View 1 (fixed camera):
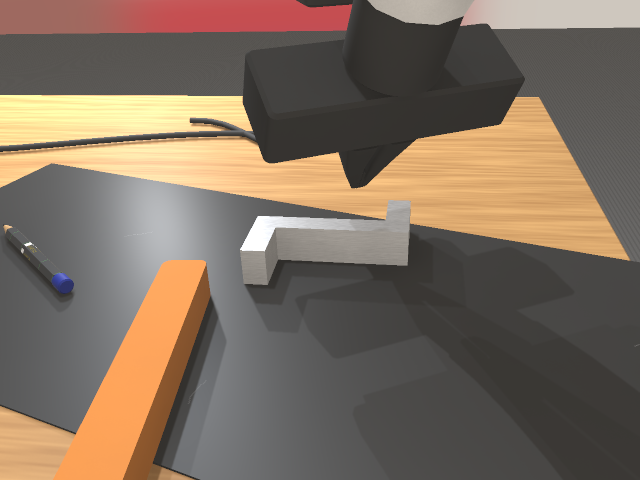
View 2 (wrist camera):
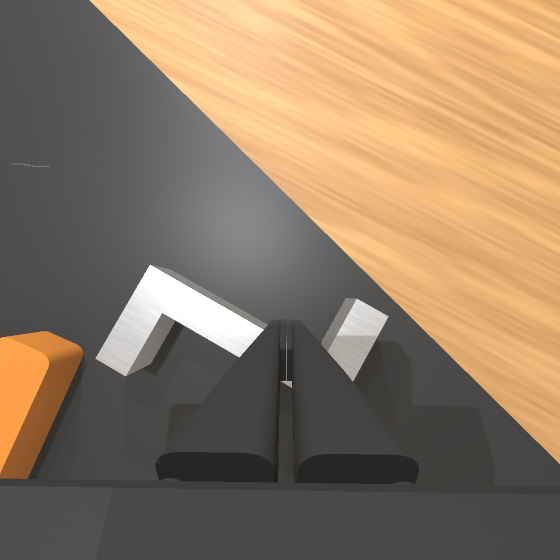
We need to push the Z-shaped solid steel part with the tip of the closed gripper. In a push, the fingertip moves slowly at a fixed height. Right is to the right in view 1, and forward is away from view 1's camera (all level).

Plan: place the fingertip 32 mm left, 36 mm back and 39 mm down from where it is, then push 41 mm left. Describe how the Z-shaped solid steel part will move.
It slides, and turns clockwise by about 10° (seen from above).
